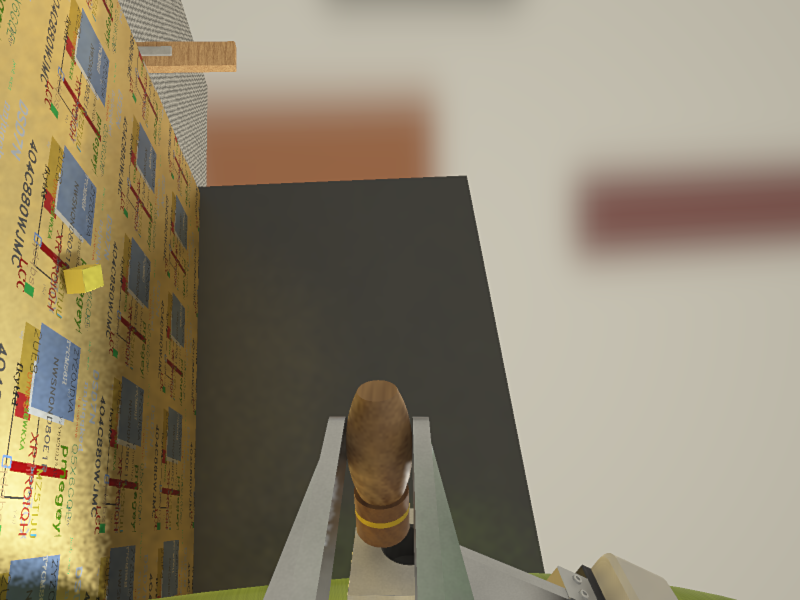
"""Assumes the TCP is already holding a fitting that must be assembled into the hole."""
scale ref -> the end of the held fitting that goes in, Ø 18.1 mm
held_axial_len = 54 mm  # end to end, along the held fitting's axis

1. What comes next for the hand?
Tilt the fitting's back end 5° away from the camera, pivoting on its tip. Shift the fitting 9.1 mm right and 1.4 mm away from the camera. Then push it straight in.

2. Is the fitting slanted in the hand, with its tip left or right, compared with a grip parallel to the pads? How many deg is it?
1° right
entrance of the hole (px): (409, 543)
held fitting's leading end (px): (383, 527)
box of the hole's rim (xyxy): [383, 525, 436, 563]
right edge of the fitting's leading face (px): (408, 527)
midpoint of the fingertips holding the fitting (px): (380, 426)
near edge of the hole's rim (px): (410, 563)
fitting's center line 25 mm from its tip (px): (380, 467)
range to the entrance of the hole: 20.5 cm
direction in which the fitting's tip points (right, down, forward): [0.02, 0.93, 0.37]
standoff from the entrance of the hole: 7.8 mm
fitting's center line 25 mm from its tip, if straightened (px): (382, 463)
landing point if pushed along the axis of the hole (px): (383, 546)
